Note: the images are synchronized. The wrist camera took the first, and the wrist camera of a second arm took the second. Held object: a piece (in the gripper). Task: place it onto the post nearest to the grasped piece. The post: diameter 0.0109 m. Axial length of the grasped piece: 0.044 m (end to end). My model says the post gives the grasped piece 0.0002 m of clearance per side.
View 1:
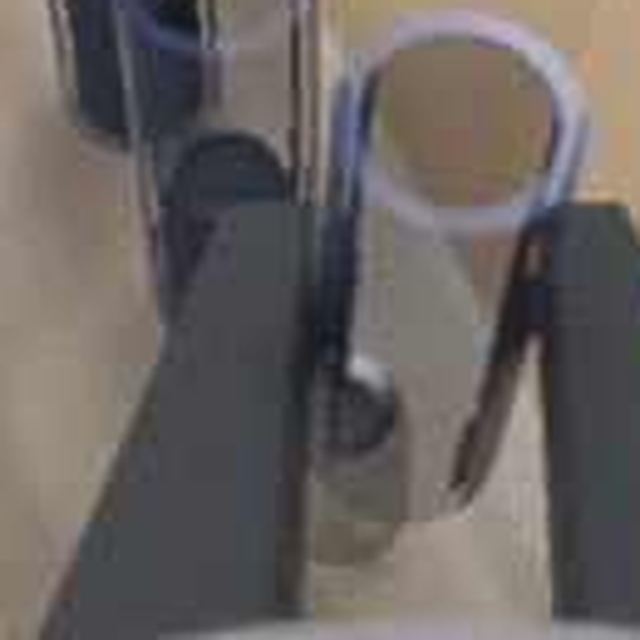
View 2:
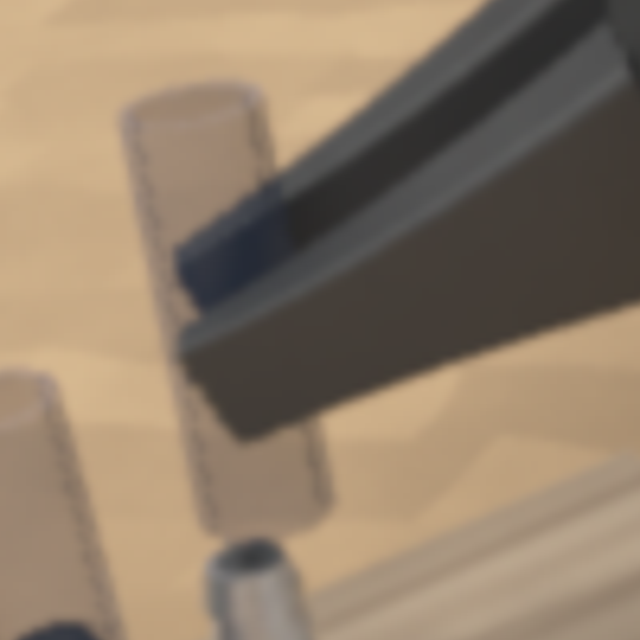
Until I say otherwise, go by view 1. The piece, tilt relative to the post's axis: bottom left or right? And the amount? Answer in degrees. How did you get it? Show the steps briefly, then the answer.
Bottom at (402, 431)
30 mm back along its center line: (438, 235)
If it were straight, that would be at (418, 217)
The difference has a component of 21.0 px right
At about 16.73 px/mm, that's 21.0 / 16.73 = 1.3 mm
Its back end leans asin(1.3 / 30) = 2° that way, so its bottom points left
Answer: 2° left
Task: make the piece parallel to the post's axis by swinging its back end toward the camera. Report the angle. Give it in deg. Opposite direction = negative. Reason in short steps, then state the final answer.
If it were straight, the piece would be seen about 25° from end-on
It's seen about 23° from end-on
Its back end leans 25 - 23 = 2° toward the camera, so its bottom points away from the camera
Answer: -2
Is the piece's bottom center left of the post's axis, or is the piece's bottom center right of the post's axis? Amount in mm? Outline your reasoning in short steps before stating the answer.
Bottom at (402, 431), post at (341, 405)
Gap along the axis ≈ 2.3 mm
Pushed straight on, it lands at (401, 444)
Its miss has a component of 61.9 px right
Scale that way ≈ 13.84 px/mm
Offset = 61.9 / 13.84 = 4.5 mm
Answer: 4.5 mm right
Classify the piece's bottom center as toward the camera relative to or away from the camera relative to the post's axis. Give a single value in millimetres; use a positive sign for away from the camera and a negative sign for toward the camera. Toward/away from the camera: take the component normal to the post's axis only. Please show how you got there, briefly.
View 1: bottom at (402, 431), post at (341, 405)
View 2: bottom at (267, 514), post at (244, 559)
Let g be the gap along the axis, d the offset away from view 1's camera, and s the offset to the right in view 1
s ≈ 4.5 mm
In view 1 it looks -1.7 mm out along the axis: 0.43 g + 0.9 d - 0.03 s = -1.7
In view 2 it looks 3.9 mm out along the axis: 0.88 g + 0.06 d + 0.46 s = 3.9
Solving: g = 2.3 mm, d = -2.8 mm
Answer: -2.8
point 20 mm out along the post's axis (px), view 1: (344, 271)
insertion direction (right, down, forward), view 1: [-0.03, 0.58, 0.82]
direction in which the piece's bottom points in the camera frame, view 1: [-0.08, 0.54, 0.84]
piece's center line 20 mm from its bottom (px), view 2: (233, 333)
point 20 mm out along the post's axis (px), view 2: (200, 383)
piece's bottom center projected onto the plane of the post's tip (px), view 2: (272, 533)
